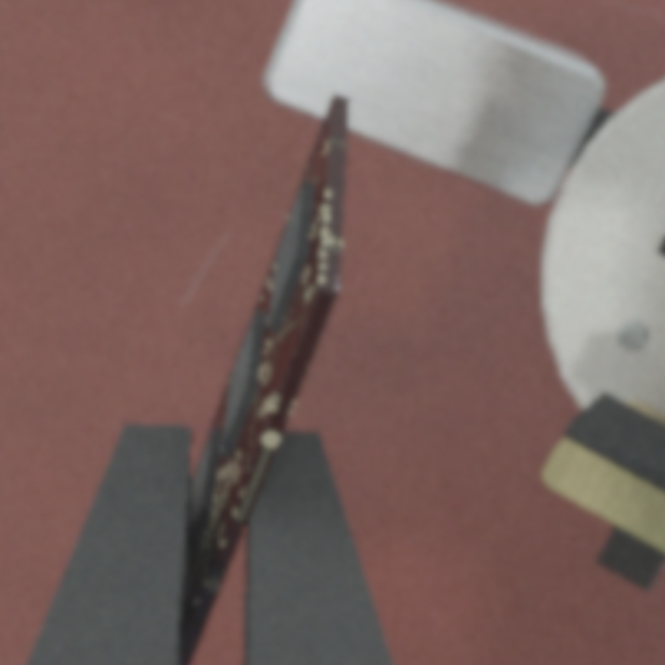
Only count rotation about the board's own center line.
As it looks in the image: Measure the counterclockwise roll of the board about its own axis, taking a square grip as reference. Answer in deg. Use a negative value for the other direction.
-14
